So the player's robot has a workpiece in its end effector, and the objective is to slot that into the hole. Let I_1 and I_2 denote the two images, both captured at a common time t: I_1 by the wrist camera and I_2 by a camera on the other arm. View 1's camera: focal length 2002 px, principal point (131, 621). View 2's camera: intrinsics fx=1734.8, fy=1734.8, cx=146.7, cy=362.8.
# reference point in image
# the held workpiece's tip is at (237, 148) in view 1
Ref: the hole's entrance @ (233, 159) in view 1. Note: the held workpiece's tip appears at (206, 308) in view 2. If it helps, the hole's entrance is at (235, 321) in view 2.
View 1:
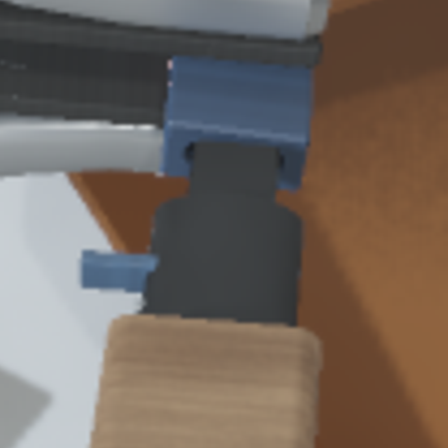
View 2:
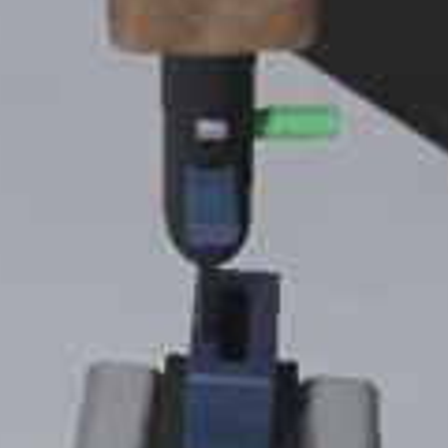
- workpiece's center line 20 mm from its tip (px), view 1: (219, 305)
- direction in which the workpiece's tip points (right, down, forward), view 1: [0.10, -0.79, 0.60]
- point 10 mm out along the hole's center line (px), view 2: (242, 215)
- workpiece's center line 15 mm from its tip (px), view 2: (207, 146)
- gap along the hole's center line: 1.0 mm
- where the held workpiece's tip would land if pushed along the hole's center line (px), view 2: (206, 318)
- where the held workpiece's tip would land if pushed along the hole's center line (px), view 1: (237, 140)

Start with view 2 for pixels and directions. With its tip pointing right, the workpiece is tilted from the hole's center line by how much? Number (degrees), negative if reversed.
2

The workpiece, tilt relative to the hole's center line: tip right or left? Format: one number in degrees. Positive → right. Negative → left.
2

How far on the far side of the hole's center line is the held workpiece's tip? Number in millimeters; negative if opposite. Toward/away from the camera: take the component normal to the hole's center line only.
0.1

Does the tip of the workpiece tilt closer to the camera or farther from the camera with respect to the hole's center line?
farther

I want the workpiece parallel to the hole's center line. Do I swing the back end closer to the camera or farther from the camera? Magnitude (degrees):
2 deg farther

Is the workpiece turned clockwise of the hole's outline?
No.

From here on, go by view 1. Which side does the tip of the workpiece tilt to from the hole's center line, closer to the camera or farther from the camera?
farther
